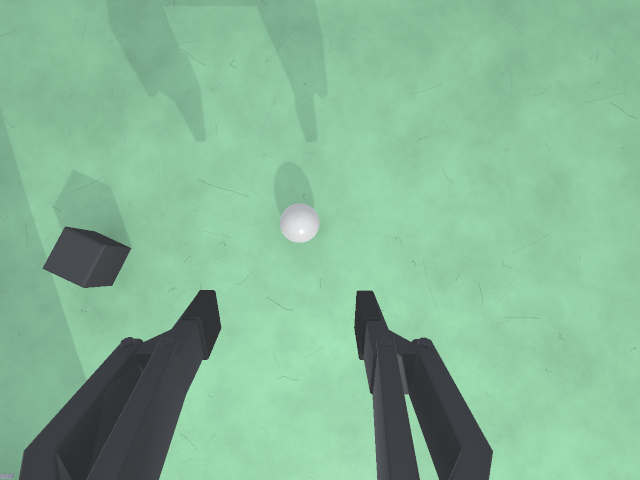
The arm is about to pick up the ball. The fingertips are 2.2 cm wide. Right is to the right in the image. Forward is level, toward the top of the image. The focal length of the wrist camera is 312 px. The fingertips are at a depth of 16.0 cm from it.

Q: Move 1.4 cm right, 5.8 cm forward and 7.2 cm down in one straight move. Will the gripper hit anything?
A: No.

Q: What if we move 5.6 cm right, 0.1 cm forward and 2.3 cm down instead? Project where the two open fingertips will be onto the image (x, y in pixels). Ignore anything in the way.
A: [326, 302] and [444, 302]

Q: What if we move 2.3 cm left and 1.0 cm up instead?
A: [164, 312] and [310, 312]

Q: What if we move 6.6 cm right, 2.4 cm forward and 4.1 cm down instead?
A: [341, 264] and [448, 264]

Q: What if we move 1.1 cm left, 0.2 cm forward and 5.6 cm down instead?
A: [229, 296] and [330, 296]

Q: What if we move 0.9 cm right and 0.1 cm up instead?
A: [236, 309] and [373, 310]

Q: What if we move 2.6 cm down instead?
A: [232, 304] and [350, 304]

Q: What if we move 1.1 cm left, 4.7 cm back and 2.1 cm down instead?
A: [209, 388] and [332, 388]

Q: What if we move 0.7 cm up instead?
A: [214, 311] and [356, 312]
